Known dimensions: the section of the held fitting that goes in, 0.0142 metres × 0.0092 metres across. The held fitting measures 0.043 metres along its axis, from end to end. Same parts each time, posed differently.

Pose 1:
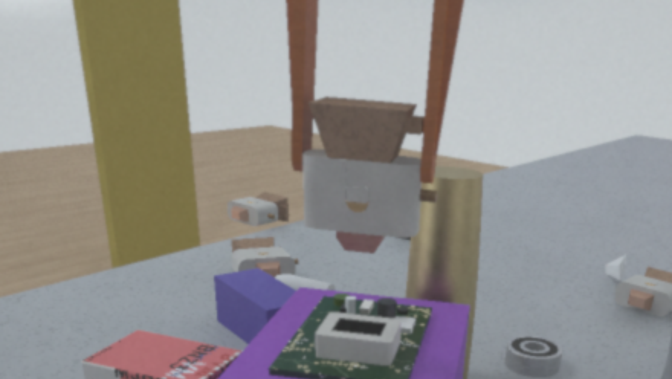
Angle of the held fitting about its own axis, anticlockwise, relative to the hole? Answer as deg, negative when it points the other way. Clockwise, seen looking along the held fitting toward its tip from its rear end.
0

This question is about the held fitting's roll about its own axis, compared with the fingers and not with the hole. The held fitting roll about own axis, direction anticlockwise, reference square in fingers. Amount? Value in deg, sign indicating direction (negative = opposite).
0

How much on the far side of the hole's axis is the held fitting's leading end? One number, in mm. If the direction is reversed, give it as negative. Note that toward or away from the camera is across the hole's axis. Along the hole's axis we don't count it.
0.0
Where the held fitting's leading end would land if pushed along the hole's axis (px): [359, 326]

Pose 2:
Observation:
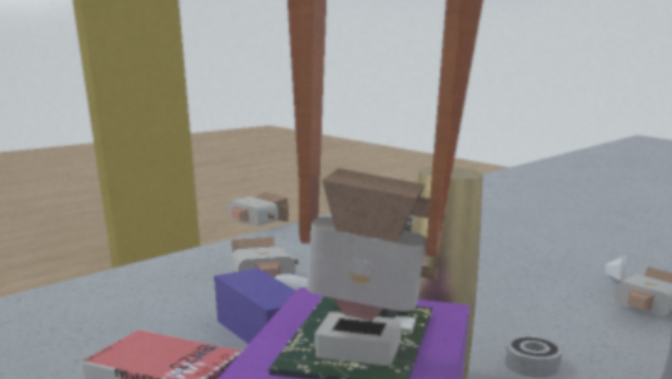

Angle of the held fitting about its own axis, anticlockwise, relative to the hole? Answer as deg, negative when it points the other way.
0

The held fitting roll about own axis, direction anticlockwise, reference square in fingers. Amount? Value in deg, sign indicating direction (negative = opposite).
0

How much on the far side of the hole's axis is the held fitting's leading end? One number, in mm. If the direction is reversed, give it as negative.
-2.5
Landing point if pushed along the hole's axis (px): [359, 329]

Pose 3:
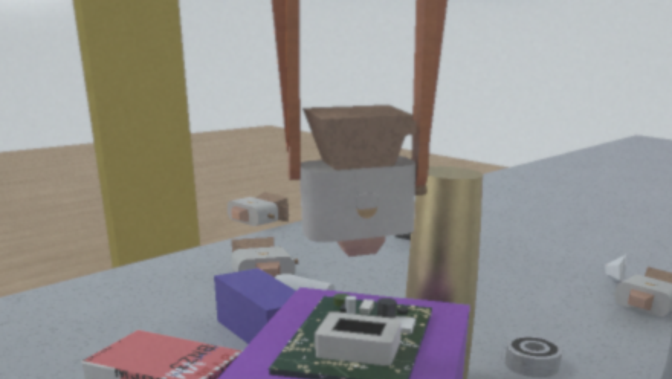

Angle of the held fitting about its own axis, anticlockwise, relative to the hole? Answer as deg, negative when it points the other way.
+32

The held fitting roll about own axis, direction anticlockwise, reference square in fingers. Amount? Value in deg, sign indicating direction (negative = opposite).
+12

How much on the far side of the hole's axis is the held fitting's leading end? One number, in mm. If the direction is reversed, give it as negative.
+5.1
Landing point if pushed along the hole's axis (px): [358, 320]

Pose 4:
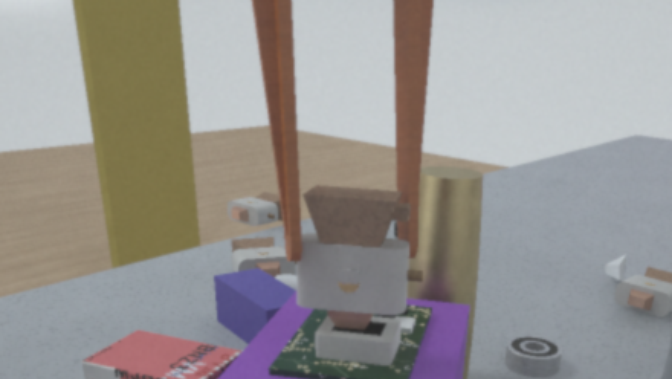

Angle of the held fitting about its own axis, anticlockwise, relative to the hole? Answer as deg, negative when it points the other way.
+3

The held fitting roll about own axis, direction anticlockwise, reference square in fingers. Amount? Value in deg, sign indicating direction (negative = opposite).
-25
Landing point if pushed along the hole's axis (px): [351, 326]

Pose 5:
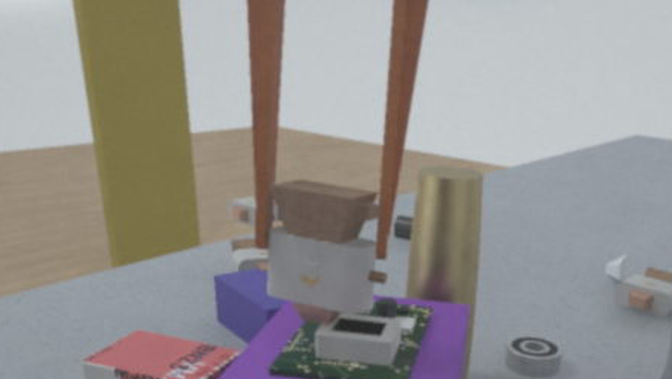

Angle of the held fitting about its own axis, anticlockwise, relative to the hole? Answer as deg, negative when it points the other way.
-13

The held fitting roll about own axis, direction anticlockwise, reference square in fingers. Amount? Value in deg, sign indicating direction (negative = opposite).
-20

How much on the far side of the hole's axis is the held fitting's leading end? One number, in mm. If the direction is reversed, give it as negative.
+4.0
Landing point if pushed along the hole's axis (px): [318, 321]

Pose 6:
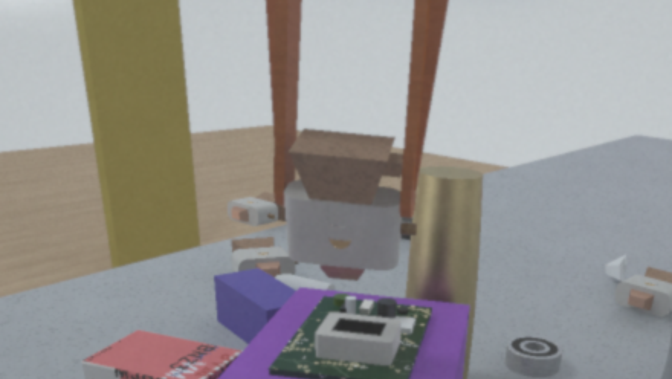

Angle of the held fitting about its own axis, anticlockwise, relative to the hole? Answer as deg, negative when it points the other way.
+4

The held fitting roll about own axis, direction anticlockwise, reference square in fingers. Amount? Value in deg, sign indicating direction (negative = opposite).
+3

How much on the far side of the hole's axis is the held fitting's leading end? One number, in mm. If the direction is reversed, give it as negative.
+4.7
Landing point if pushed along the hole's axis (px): [343, 320]

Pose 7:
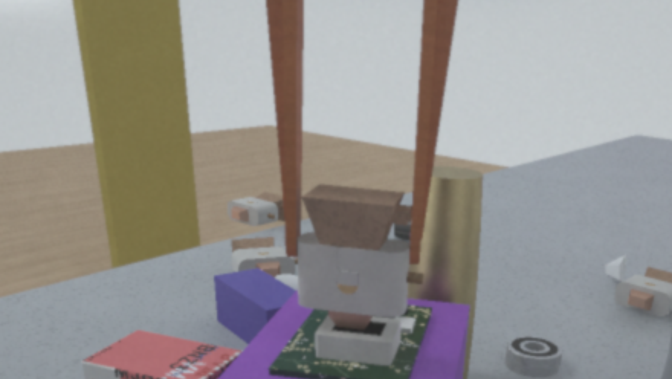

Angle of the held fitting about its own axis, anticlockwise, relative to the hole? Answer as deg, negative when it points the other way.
-1

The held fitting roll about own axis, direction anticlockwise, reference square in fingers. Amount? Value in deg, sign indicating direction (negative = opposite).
-9

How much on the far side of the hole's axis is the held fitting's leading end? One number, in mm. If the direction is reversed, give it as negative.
+1.2
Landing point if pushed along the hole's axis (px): [352, 325]

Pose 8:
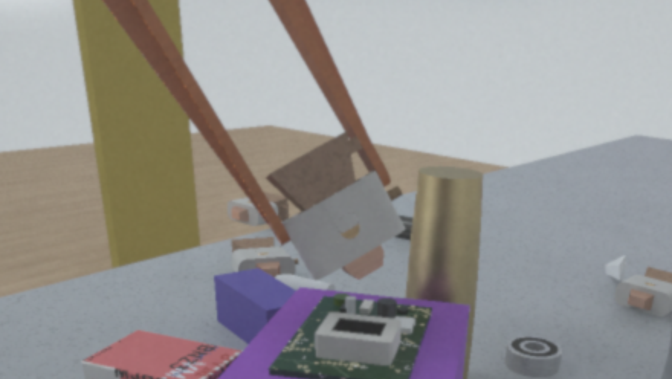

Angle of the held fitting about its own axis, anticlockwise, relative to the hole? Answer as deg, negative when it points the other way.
+28

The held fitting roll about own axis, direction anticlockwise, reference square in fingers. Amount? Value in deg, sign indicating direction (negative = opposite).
0

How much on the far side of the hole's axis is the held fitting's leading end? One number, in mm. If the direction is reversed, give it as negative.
+14.3
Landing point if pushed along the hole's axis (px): [368, 311]
